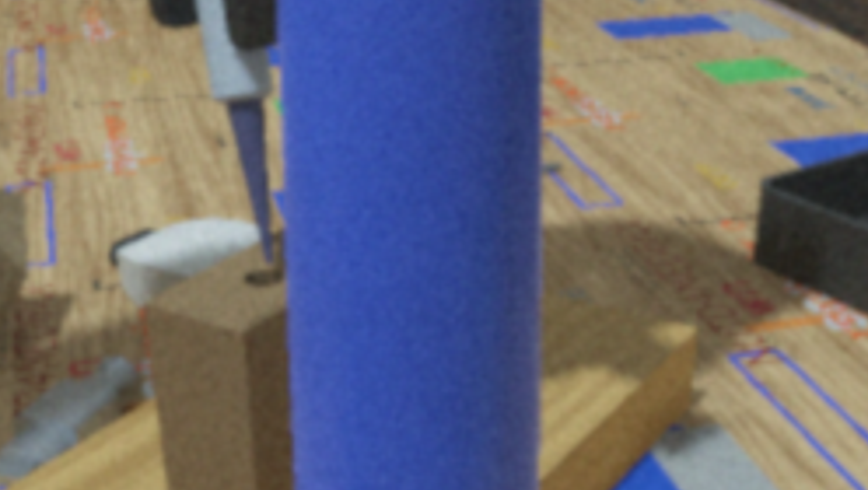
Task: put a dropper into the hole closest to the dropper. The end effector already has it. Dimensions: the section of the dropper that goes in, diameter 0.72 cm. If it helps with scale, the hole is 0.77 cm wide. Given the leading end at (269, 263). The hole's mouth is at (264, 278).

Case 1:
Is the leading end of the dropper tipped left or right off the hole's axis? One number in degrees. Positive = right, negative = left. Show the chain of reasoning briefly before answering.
Leading end at (269, 263)
30 mm back along its center line: (243, 97)
If it were straight, that would be at (258, 103)
The difference has a component of 14.4 px left
At about 5.7 px/mm, that's 14.4 / 5.7 = 2.5 mm
Its top leans asin(2.5 / 30) = 5° that way, so its leading end points right
=> +5

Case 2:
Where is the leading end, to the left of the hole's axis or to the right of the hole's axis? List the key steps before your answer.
Leading end at (269, 263), hole at (264, 278)
Gap along the axis ≈ 3.1 mm
Pushed straight in, it lands at (271, 278)
Its miss has a component of 6.9 px right
Scale that way ≈ 5.44 px/mm
Offset = 6.9 / 5.44 = 1.3 mm
=> Right

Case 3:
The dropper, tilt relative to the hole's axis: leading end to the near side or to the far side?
Near side
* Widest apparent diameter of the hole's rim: 42 px
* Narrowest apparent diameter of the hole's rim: 17 px
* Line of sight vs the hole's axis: 66 deg
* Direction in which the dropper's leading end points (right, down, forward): [0.14, 0.98, 0.17]
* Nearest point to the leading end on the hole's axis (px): (262, 262)
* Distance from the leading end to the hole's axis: 1.4 mm
